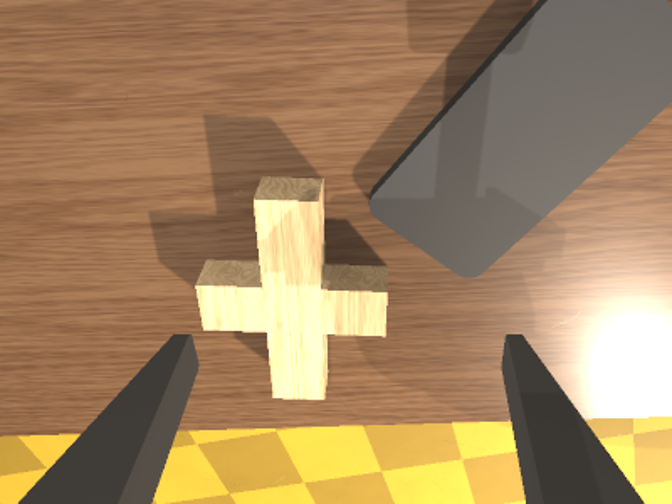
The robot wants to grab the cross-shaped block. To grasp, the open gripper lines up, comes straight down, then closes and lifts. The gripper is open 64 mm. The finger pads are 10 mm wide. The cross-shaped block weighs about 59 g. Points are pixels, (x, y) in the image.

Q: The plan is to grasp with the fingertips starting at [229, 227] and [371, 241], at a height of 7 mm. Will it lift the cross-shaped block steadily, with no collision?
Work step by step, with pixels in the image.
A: Way in: clear.
The fingers overlap it by 13 mm from their tips.
Width at the pads: 26 mm
Once gripped, the pads press on it head-on.
Weight: about 59 g
Center of mass: [296, 298], 34 mm horizontally from the middle of where it's gripped
The pads can hold that.
Answer: Yes
